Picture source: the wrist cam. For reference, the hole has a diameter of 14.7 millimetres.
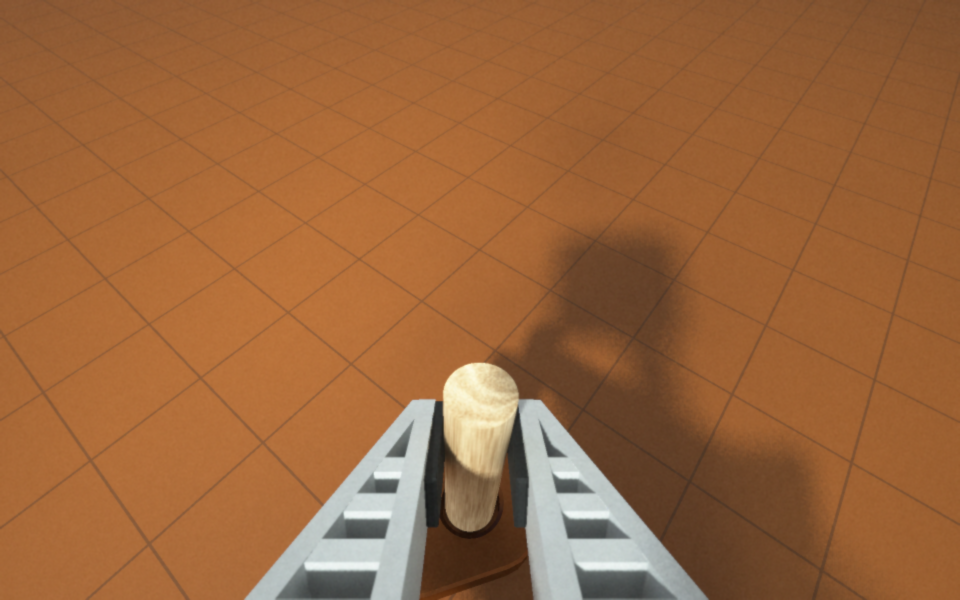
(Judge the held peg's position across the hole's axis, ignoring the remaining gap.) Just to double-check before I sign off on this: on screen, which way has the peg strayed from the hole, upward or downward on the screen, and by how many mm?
Downward, 1.9 mm
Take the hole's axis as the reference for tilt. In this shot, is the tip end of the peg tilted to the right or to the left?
It's tilted to the left.
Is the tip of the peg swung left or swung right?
It's swung left.
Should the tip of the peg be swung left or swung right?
It should be swung right.
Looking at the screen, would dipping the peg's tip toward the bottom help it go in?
No
